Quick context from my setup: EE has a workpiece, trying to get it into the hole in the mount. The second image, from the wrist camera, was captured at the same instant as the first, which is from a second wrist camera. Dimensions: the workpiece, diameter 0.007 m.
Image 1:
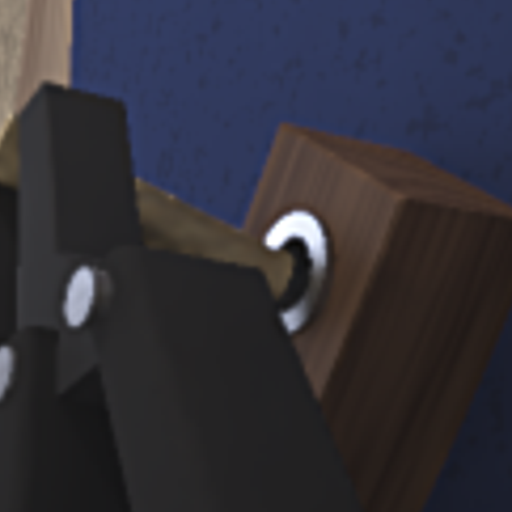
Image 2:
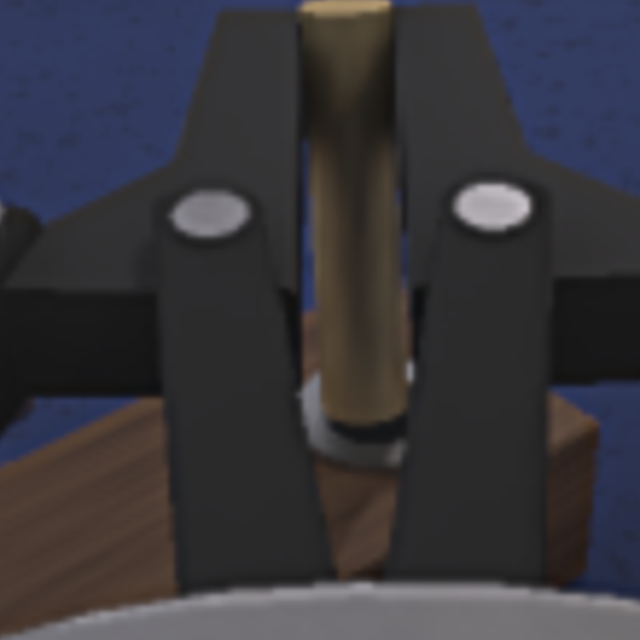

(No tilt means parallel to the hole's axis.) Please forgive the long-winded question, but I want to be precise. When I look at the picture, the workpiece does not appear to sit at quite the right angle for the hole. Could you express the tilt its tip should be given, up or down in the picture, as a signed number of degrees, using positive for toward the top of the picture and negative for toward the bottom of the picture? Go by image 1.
+15°

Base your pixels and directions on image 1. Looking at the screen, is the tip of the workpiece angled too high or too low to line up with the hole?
Too low

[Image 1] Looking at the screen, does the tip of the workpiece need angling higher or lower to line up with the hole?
Higher

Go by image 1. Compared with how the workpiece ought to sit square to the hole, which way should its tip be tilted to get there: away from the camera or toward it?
Away from the camera

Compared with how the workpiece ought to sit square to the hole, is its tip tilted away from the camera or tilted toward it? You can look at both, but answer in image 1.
Toward it

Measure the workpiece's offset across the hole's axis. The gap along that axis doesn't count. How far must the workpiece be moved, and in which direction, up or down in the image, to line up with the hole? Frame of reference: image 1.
1 mm up

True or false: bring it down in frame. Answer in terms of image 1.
False
